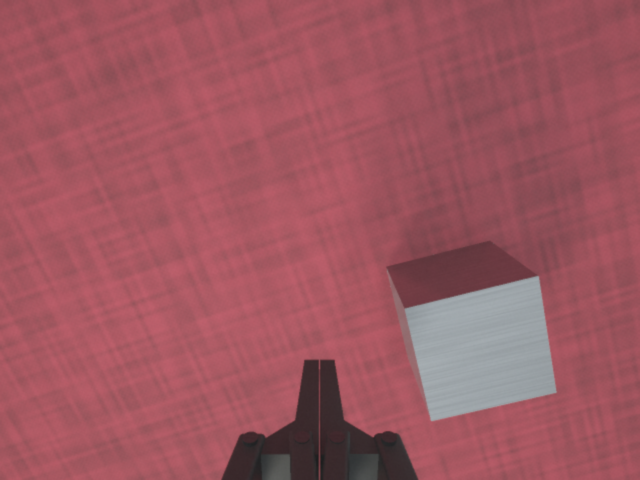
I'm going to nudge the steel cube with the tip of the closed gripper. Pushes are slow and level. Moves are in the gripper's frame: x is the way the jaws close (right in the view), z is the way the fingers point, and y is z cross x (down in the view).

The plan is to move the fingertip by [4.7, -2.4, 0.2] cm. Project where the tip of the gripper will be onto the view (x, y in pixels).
[446, 316]

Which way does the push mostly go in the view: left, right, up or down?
right

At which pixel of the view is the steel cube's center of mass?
[462, 323]

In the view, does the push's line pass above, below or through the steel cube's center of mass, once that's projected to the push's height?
Above it

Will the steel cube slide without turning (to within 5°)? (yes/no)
no

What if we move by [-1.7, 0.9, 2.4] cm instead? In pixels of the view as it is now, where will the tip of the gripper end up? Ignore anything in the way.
[279, 357]
